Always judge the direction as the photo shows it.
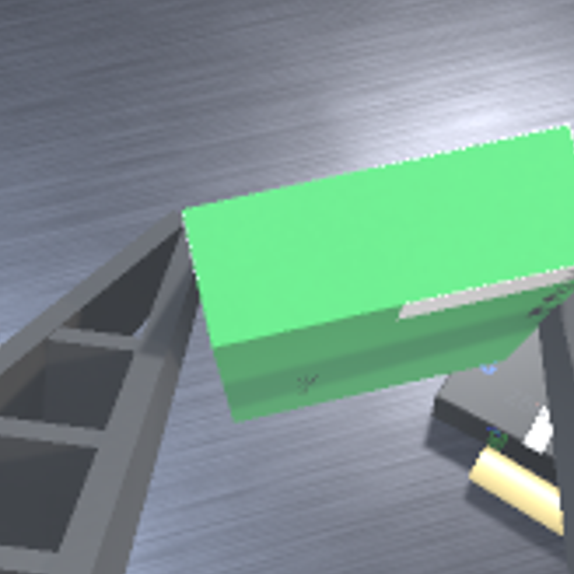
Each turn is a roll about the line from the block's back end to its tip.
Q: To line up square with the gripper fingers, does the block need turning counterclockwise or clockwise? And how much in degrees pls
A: 21° clockwise

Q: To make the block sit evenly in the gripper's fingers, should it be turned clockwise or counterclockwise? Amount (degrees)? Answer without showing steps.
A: 21° clockwise
